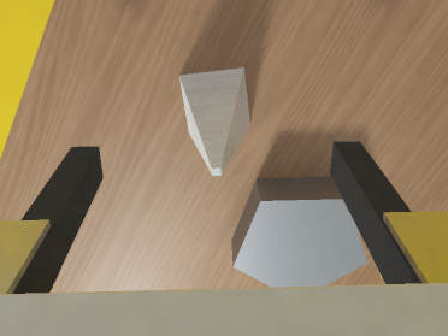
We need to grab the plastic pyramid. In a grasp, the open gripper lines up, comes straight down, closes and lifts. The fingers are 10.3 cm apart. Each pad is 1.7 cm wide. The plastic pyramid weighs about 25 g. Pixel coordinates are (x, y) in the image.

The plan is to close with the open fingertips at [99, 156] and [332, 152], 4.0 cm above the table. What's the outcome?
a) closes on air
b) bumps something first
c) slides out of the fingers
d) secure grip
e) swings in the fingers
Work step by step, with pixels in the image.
Way in: clear.
The fingers overlap it by 2.2 cm from their tips.
Width at the pads: 1.4 cm
Once gripped, the pads press on it about 15° from head-on.
Weight: about 25 g
Center of mass: [215, 115], 0.3 cm horizontally from the middle of where it's gripped
The pads can hold that.
Answer: d
